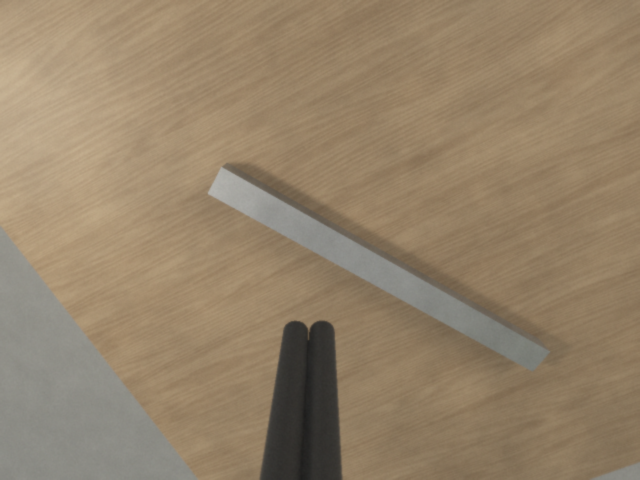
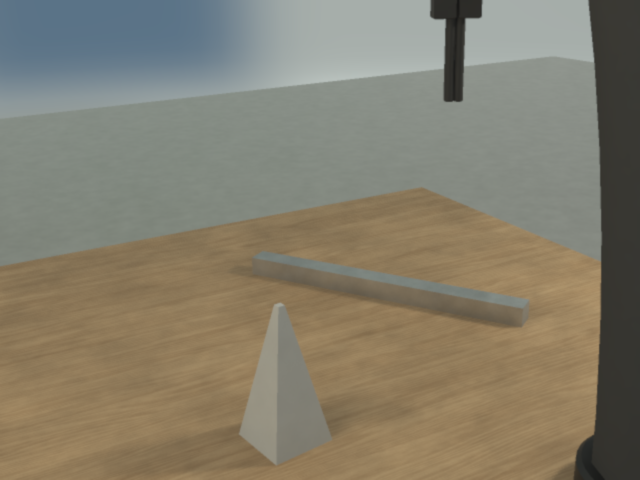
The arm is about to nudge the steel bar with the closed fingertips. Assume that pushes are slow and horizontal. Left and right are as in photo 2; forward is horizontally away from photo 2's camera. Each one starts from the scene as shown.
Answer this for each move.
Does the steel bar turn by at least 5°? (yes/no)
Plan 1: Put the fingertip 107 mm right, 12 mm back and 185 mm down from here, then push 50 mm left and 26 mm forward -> no
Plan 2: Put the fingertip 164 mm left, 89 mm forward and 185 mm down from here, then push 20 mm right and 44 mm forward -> yes
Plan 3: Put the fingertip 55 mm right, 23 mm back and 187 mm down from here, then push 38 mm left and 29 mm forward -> no
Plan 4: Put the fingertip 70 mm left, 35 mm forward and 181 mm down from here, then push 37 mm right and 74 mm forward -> yes
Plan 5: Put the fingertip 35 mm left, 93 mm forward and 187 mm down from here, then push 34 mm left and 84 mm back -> yes
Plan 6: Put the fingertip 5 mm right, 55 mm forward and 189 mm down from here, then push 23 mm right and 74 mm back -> yes
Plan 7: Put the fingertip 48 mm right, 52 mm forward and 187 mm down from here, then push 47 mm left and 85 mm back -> yes
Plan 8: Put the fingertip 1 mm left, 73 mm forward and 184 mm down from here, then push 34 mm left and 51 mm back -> yes
